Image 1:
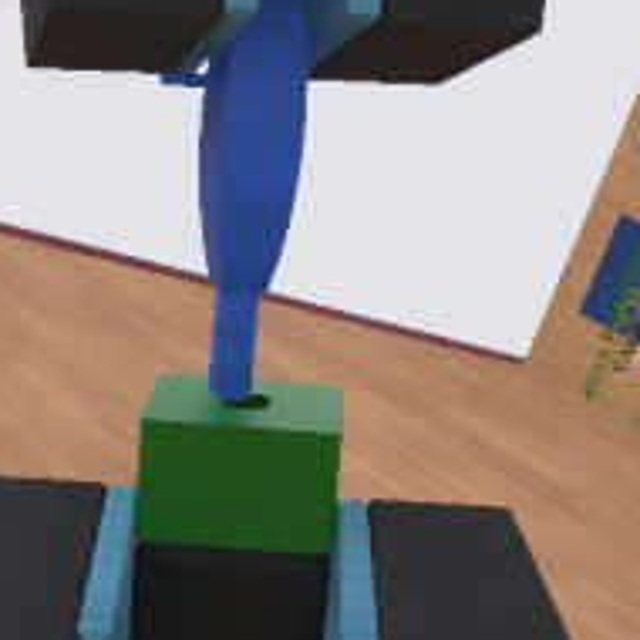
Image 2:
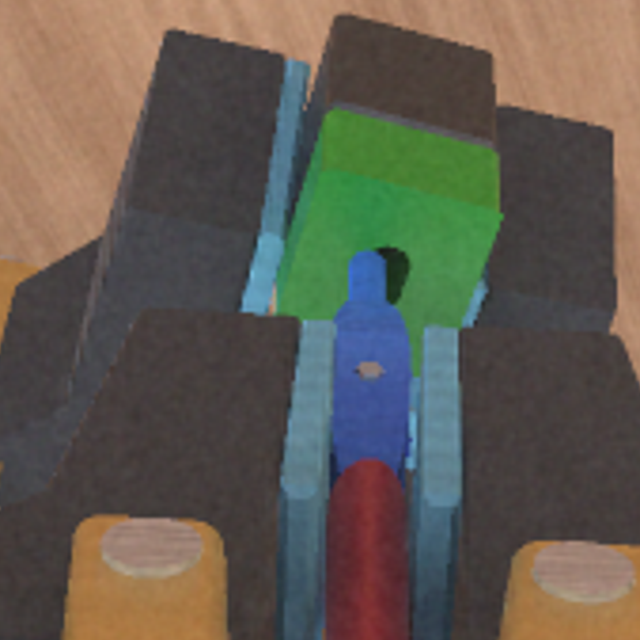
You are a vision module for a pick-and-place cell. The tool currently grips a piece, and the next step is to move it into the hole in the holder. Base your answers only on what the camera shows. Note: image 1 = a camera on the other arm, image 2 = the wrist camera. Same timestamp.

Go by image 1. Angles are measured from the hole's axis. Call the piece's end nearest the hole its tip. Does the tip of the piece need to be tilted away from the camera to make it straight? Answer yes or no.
yes
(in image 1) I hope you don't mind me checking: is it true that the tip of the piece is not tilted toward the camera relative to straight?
No
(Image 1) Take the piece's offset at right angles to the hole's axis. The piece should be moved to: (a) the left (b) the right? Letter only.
b
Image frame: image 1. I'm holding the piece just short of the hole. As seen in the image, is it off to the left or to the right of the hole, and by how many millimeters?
To the left, 1.2 mm
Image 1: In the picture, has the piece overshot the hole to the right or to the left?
It has overshot to the left.
